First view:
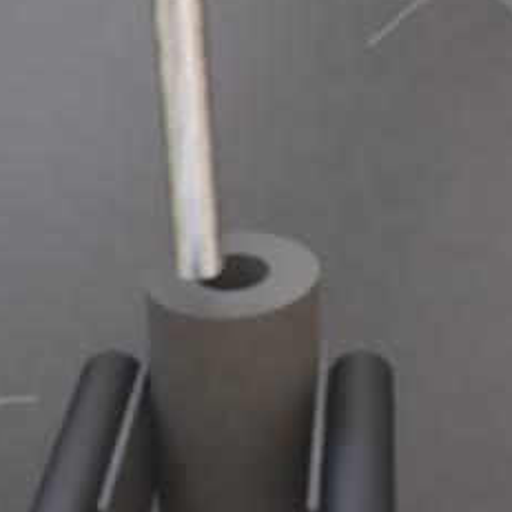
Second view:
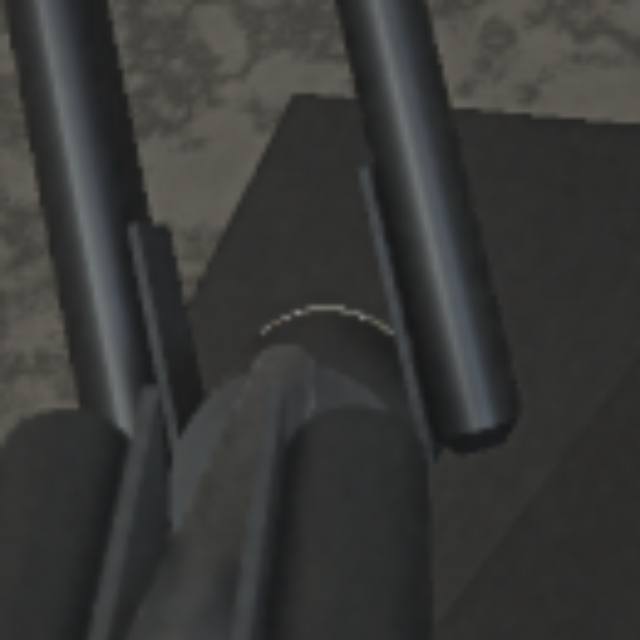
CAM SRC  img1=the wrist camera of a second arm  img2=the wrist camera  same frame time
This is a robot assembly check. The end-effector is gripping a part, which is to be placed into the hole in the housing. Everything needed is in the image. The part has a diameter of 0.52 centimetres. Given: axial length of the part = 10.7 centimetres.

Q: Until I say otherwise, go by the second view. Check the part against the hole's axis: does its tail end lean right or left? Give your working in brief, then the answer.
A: Leading end at (284, 378)
50 mm back along its center line: (228, 528)
If it were straight, that would be at (199, 523)
The difference has a component of 29.5 px right
At about 17.66 px/mm, that's 29.5 / 17.66 = 1.7 mm
Its tail end leans asin(1.7 / 50) = 2° that way, so its leading end points left
Answer: Right
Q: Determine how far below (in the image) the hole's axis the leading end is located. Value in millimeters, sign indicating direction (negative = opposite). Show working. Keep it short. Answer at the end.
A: Leading end at (284, 378), hole at (291, 491)
Gap along the axis ≈ 5.6 mm
Pushed straight in, it lands at (291, 367)
Its miss has a component of 124.0 px up in the image
Scale that way ≈ 13.31 px/mm
Offset = 124.0 / 13.31 = 9.3 mm
Answer: -9.3
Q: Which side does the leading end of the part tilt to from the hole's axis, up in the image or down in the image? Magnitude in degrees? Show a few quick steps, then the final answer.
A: Leading end at (284, 378)
50 mm back along its center line: (228, 528)
If it were straight, that would be at (199, 523)
The difference has a component of 5.1 px down in the image
At about 18.6 px/mm, that's 5.1 / 18.6 = 0.3 mm
Its tail end leans asin(0.3 / 50) = 0° that way
Answer: 0°
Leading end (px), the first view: (198, 266)
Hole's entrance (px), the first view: (232, 271)
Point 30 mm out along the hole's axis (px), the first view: (222, 14)
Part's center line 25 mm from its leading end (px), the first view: (180, 33)
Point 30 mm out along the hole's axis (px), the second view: (249, 585)
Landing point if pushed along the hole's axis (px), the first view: (200, 315)
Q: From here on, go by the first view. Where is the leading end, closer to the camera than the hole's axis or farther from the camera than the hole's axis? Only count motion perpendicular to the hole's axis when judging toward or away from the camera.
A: Closer
